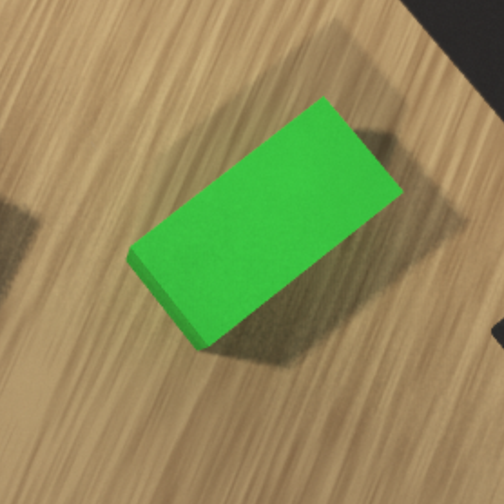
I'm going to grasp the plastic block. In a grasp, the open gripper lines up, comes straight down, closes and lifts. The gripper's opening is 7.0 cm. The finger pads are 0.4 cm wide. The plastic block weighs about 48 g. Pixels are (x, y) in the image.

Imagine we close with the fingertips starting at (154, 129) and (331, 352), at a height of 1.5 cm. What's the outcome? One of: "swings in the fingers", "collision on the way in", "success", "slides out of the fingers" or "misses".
success
